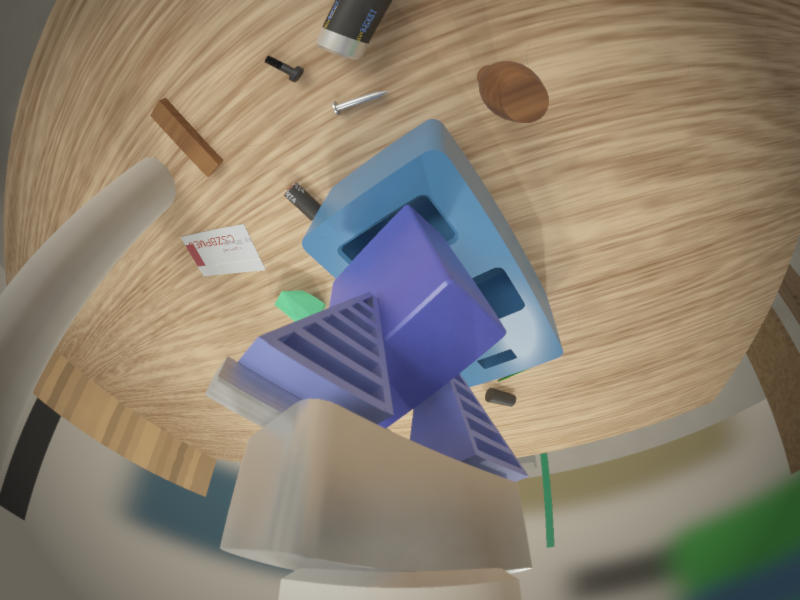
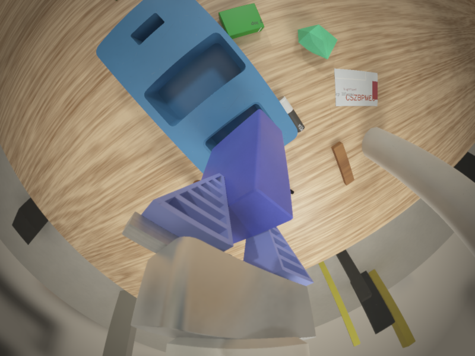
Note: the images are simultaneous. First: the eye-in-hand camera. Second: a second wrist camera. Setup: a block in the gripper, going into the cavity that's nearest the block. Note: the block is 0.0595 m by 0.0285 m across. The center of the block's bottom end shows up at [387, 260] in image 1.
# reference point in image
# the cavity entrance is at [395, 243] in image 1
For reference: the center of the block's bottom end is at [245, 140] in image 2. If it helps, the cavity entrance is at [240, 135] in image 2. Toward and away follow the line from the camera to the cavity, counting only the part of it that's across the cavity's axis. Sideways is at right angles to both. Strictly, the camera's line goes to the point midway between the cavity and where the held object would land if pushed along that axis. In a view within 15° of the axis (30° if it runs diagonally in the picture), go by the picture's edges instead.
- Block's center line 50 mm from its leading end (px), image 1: [396, 310]
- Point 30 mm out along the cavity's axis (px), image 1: [390, 278]
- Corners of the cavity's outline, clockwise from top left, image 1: [338, 250], [425, 195], [457, 238], [372, 283]
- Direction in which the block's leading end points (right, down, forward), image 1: [-0.11, -0.50, 0.86]
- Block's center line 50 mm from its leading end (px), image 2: [239, 181]
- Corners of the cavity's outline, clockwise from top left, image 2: [203, 143], [257, 102], [276, 129], [224, 167]
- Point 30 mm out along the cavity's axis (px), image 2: [243, 145]
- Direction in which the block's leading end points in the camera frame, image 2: [0.11, -0.68, 0.73]
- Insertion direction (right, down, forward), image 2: [-0.08, -0.46, 0.88]
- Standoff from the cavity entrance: 16.0 mm
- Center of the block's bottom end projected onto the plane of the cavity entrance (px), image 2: [243, 136]
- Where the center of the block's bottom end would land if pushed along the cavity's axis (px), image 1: [390, 243]
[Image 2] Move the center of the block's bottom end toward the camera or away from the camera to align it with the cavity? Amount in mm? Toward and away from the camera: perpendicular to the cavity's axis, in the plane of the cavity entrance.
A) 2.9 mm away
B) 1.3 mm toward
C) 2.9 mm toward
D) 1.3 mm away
B
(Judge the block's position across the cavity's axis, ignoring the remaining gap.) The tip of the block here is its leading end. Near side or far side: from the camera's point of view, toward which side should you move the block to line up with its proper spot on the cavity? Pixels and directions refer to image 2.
Near side
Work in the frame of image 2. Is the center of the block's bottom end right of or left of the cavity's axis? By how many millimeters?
Right, 2.8 mm
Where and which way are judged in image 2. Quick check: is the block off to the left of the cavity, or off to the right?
It's off to the right.
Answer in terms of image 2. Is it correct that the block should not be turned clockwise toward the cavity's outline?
No
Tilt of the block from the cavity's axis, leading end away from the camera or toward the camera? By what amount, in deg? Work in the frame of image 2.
Toward, 10.6°
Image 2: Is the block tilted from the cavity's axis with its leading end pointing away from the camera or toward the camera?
Toward
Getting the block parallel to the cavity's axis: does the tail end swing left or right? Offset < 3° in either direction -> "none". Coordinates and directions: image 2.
Right
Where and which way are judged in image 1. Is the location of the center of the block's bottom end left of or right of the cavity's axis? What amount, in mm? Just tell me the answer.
Left, 3.1 mm
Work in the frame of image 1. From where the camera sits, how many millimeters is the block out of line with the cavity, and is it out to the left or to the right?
3.1 mm, to the left
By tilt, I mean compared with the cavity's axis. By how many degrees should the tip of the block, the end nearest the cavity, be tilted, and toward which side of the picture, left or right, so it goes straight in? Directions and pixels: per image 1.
8.4° to the right
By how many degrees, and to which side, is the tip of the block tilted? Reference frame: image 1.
8.4° to the left
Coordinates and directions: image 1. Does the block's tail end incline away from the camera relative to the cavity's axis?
No
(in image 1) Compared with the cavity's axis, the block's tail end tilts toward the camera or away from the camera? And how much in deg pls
Toward, 17.2°
